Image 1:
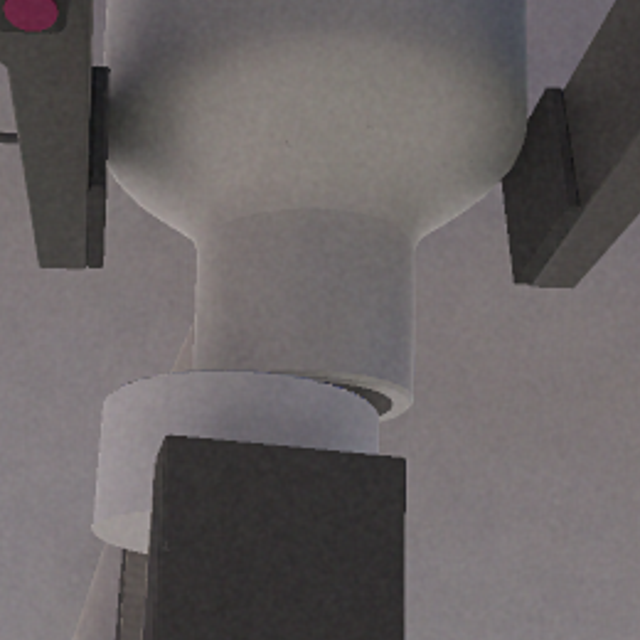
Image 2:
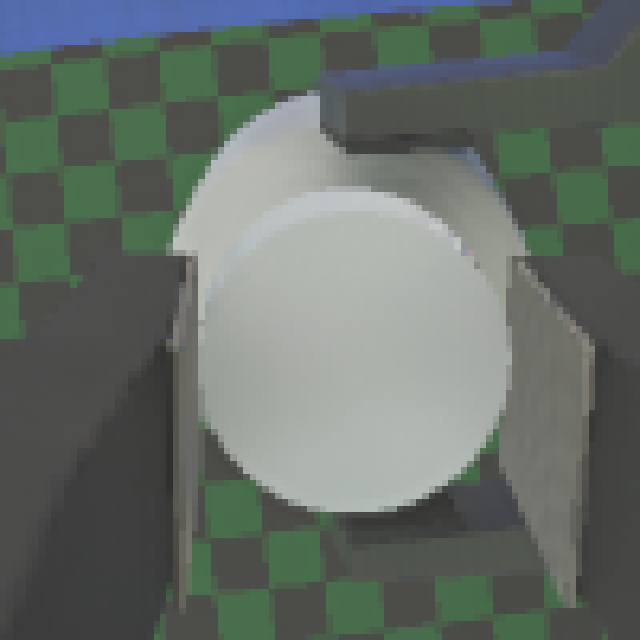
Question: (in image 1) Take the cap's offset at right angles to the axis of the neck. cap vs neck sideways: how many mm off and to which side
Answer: 7.4 mm, left
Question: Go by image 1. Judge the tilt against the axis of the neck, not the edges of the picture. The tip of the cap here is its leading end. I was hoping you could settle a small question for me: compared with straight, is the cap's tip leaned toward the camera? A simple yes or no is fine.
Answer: No
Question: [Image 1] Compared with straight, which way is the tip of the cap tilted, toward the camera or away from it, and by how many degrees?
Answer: Away from the camera, 3.4°
